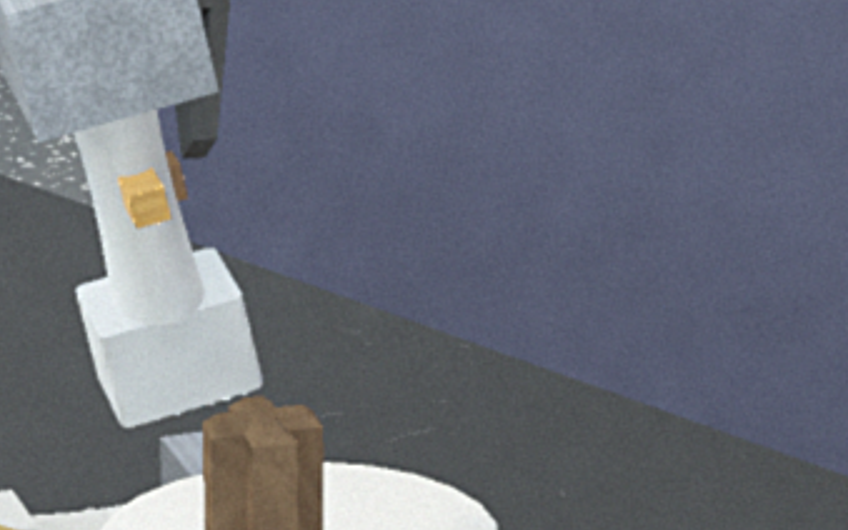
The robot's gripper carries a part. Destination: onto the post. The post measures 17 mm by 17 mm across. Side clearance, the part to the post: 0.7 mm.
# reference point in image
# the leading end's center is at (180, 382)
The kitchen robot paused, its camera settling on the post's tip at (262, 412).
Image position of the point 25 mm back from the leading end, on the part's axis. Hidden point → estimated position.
(142, 230)
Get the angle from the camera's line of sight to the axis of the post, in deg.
68
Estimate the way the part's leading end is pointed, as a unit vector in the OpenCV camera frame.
[0.17, 0.91, 0.37]
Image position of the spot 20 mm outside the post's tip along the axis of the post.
(260, 287)
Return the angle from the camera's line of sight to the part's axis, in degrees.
66
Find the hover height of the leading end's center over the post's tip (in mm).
8
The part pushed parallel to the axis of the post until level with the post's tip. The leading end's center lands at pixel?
(181, 431)
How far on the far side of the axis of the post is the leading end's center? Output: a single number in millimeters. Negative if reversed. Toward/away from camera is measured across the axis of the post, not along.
-7
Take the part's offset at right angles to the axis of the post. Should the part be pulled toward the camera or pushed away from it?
pushed
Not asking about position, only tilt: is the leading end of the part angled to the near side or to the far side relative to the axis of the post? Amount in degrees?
3° to the far side
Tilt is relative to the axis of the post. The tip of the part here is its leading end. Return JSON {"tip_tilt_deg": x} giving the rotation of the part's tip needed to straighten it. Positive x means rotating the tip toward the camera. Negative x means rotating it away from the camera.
{"tip_tilt_deg": 3}
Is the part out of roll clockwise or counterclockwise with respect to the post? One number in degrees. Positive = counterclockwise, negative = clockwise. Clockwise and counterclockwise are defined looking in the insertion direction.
0
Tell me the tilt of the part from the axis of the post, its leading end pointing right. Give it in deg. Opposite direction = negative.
12
